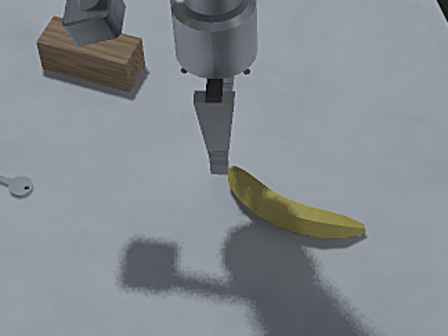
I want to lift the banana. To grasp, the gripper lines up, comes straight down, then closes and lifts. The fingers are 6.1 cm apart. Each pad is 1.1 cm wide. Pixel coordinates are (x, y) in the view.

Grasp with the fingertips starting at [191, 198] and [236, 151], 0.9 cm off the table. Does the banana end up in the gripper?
No.
